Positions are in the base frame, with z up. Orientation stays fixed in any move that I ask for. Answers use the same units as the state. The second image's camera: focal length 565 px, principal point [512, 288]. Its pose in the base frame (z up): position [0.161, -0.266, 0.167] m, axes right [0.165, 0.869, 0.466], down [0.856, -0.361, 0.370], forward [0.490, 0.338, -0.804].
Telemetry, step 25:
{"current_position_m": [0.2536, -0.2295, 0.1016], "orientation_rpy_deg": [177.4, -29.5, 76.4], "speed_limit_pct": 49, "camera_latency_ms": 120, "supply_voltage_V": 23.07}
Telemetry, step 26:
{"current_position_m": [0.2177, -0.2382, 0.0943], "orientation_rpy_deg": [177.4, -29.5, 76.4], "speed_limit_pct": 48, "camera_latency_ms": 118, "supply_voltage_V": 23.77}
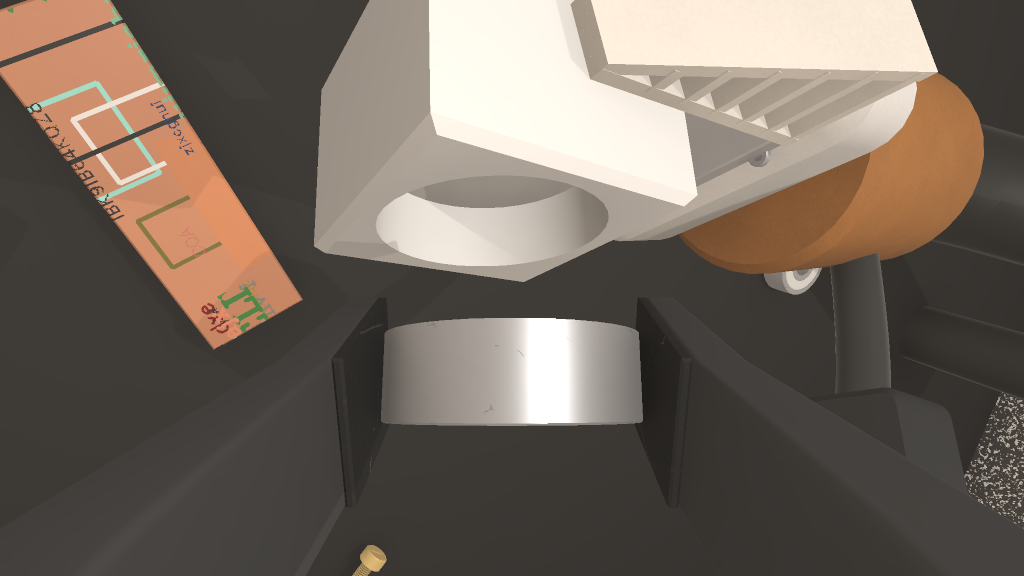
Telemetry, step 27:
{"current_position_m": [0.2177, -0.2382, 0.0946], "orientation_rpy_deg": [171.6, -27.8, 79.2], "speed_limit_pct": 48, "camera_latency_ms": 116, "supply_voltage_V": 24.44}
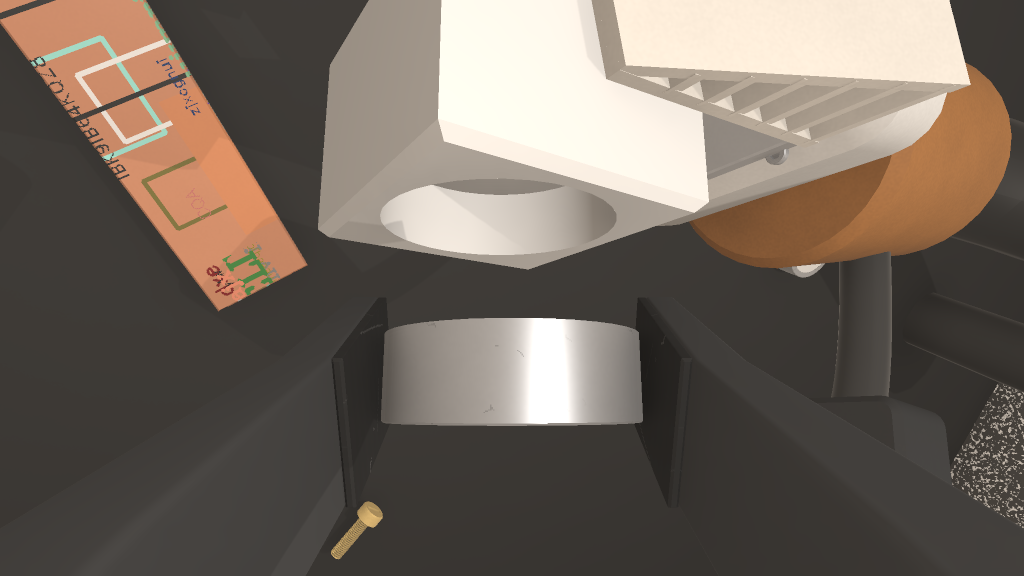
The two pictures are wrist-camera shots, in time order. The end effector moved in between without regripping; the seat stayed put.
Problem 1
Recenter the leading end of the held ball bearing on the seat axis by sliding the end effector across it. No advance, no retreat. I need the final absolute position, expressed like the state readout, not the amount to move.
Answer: [0.2194, -0.2394, 0.0912]
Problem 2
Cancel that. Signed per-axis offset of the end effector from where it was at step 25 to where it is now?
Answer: [-0.0359, -0.0087, -0.0070]
